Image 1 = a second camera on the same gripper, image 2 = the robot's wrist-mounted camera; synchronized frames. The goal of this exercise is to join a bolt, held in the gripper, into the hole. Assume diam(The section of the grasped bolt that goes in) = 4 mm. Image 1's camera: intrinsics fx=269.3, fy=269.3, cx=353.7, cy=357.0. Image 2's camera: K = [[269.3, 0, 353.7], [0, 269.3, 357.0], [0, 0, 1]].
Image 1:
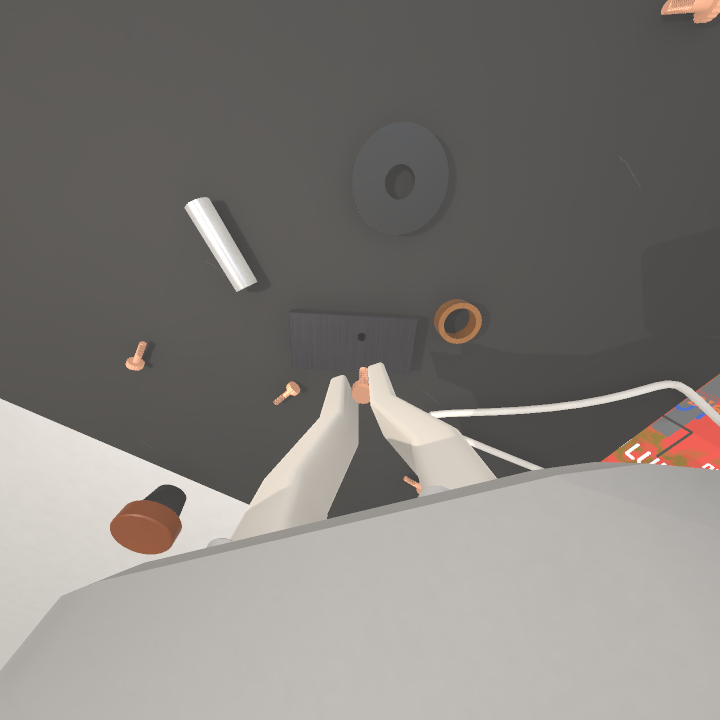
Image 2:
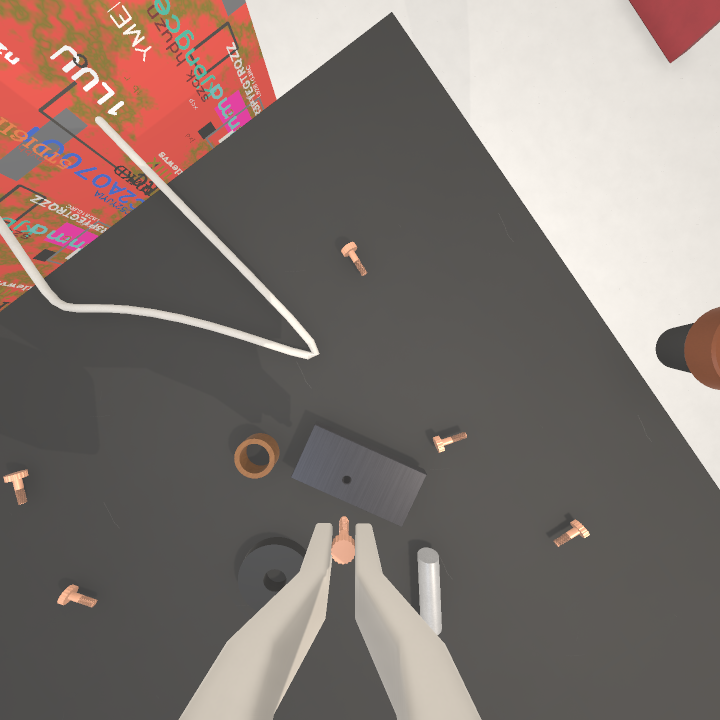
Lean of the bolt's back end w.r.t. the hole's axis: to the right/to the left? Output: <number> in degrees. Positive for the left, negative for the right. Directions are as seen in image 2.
-1
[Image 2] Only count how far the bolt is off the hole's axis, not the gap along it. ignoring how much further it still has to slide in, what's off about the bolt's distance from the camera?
it's too close
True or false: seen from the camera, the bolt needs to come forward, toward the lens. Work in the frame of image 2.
False
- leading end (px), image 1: (363, 370)
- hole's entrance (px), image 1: (361, 337)
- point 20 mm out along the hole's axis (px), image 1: (361, 349)
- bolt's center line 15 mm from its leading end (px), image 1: (363, 387)
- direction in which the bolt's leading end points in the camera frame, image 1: [0.04, -0.43, 0.90]
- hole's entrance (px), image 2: (346, 480)
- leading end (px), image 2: (344, 520)
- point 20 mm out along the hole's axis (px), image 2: (345, 498)
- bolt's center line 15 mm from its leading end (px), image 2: (343, 543)
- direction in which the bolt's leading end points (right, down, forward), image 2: [-0.02, -0.01, 1.00]
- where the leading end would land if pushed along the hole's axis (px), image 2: (346, 476)
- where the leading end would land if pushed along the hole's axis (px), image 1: (363, 340)
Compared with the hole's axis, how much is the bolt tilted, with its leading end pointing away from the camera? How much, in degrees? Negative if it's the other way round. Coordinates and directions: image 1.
-2
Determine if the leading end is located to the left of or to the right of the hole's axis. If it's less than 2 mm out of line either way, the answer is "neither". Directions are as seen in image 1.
neither
